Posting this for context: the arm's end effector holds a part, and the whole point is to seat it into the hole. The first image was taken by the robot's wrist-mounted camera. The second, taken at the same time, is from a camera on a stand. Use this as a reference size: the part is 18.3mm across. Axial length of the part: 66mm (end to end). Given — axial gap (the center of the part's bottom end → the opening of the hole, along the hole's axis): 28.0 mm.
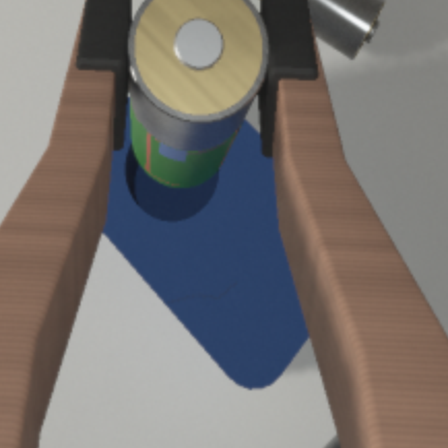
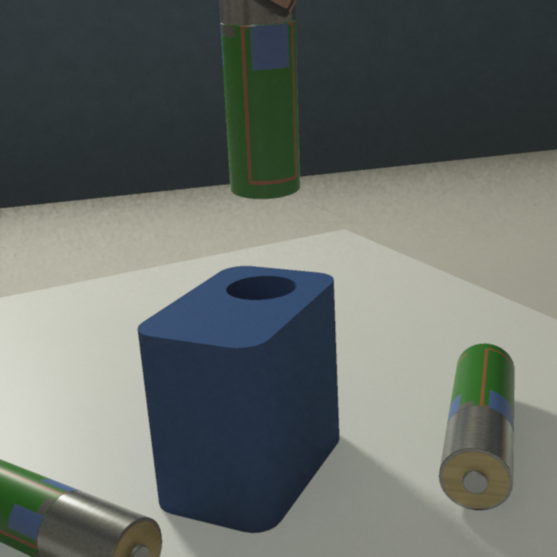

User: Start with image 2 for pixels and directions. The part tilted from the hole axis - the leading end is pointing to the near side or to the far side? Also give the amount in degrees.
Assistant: 4° to the far side

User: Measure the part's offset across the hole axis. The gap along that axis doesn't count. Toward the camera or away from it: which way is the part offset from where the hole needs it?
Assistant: Toward
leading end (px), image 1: [180, 132]
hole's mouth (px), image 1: [172, 167]
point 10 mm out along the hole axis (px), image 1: [169, 160]
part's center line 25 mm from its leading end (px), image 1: [186, 106]
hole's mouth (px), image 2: [261, 287]
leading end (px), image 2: [265, 189]
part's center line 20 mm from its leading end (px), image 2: [262, 113]
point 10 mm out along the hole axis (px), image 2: [259, 253]
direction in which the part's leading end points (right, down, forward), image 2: [0.04, 0.92, 0.40]
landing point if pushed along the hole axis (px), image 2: [271, 289]
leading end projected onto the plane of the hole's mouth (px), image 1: [186, 156]

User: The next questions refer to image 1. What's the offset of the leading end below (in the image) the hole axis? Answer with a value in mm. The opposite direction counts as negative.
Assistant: -2.1

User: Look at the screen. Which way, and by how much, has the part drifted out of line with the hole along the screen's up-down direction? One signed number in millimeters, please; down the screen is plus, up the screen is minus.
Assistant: -2.1 mm
